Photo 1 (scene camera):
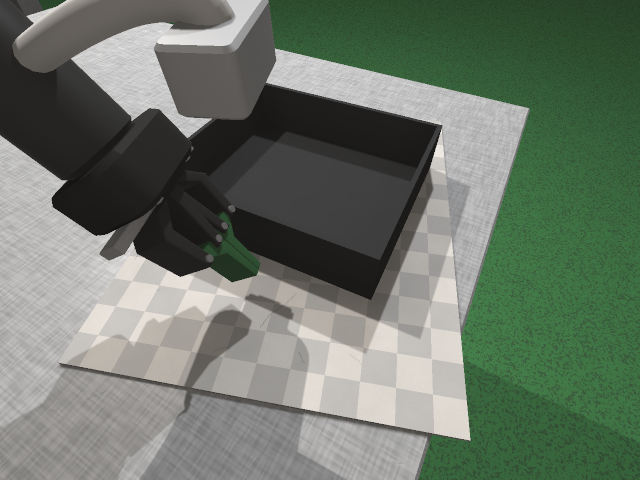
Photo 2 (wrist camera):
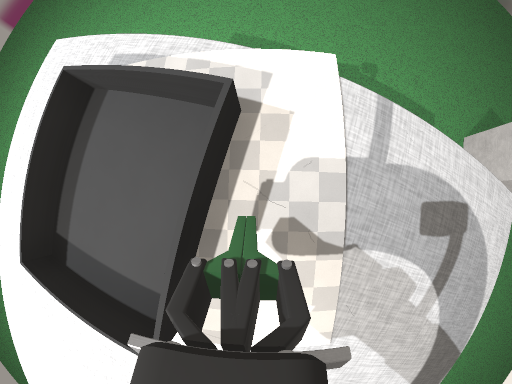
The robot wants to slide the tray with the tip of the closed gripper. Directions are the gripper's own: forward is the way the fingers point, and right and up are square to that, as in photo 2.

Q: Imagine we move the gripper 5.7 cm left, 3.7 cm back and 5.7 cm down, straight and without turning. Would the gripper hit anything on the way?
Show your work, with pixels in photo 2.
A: Path of the gripper's tip: (247, 231) to (170, 318)
Height above the table: 2.6 cm to 2.6 cm
After 5.0 cm, a finger hits the tray at (159, 336).
Answer: Yes
